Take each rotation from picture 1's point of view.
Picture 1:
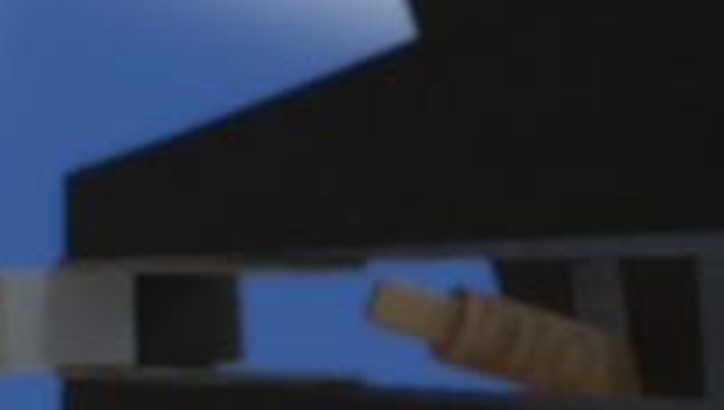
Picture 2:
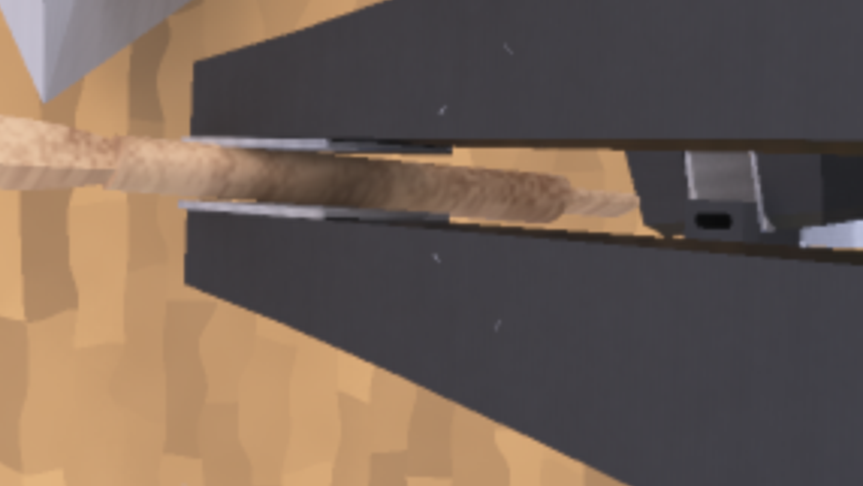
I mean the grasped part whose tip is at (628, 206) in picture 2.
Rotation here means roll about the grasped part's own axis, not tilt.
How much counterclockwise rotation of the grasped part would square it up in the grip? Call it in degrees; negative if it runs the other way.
+20
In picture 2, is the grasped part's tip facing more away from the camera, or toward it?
Away
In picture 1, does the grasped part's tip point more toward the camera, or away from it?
Toward
